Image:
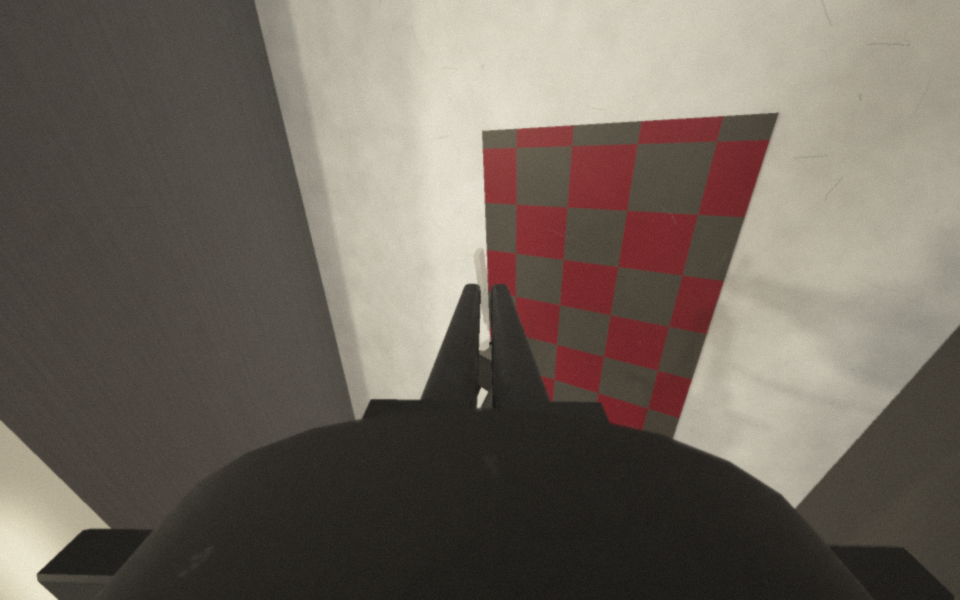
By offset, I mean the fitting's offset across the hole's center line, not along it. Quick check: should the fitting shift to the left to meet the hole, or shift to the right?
It should shift to the right.

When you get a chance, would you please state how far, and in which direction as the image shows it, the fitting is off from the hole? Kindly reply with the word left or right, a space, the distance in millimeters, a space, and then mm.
left 1 mm

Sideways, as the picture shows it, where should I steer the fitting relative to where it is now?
Further right

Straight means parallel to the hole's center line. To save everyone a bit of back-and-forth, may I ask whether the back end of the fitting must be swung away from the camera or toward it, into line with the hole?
Away

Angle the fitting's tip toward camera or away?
toward

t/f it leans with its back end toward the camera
true

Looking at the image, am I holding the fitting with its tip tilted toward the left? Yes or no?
No

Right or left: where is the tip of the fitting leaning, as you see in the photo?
right

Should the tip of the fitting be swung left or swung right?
It should be swung left.

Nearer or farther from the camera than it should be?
nearer

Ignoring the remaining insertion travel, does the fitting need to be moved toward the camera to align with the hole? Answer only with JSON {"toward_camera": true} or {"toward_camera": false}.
{"toward_camera": false}

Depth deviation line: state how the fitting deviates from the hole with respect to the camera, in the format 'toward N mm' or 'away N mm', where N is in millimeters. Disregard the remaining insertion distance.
toward 5 mm
